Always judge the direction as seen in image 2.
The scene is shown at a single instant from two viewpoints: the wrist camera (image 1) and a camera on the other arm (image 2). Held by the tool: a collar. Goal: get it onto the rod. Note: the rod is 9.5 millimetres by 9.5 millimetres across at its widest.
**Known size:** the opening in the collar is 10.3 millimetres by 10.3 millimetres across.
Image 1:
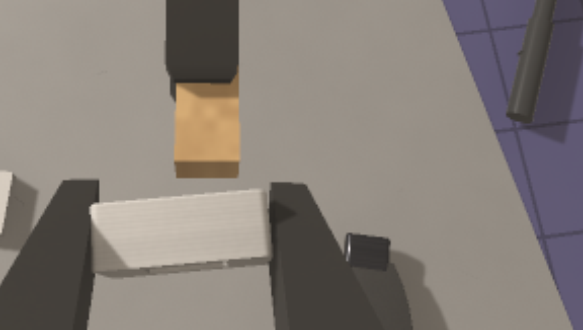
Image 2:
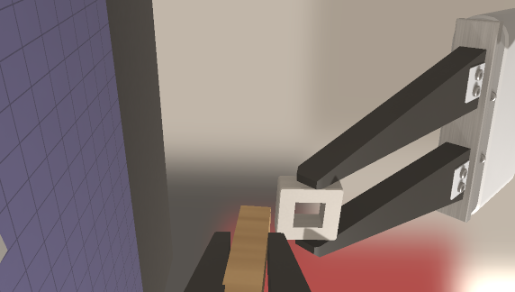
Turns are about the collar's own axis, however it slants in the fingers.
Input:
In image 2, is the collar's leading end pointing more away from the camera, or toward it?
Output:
Toward
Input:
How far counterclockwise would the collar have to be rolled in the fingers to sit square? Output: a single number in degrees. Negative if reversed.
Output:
3
